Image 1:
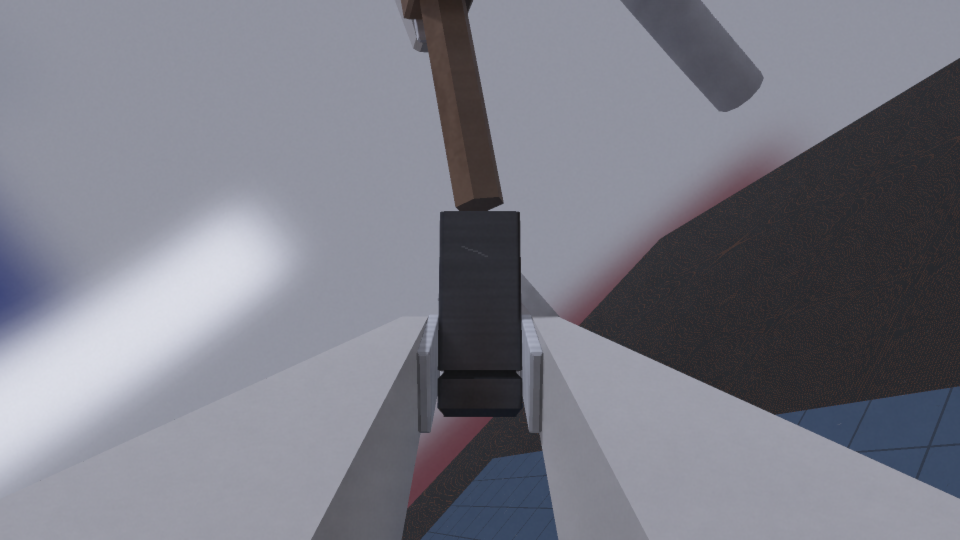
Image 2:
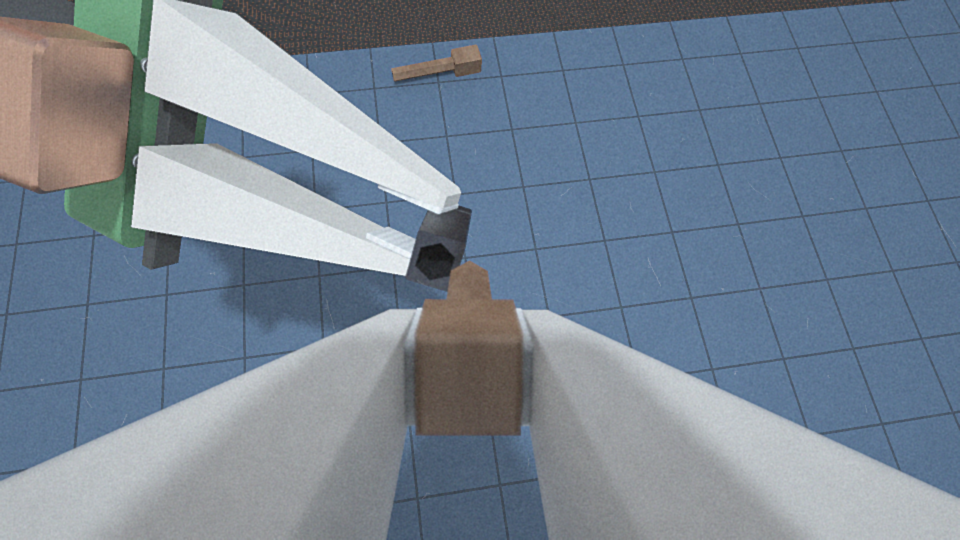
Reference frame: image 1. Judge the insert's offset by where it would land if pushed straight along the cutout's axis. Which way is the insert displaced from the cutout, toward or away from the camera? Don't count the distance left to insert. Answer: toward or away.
away
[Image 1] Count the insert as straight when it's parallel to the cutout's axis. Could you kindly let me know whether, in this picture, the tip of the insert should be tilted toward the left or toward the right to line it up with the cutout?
The tip should be tilted toward the left.
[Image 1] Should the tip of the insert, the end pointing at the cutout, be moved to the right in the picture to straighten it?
No
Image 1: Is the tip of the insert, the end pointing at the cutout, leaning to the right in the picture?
Yes
